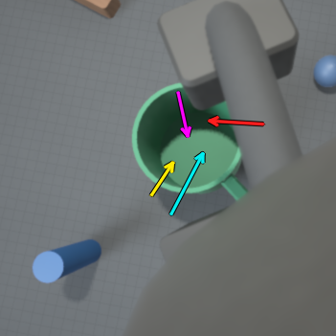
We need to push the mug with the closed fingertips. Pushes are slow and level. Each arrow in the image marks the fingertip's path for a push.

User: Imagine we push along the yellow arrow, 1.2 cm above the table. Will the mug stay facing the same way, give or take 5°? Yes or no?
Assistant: No

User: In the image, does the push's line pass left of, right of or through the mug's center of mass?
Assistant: Left of it

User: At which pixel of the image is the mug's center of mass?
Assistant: (200, 150)

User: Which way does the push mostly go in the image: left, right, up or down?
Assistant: up
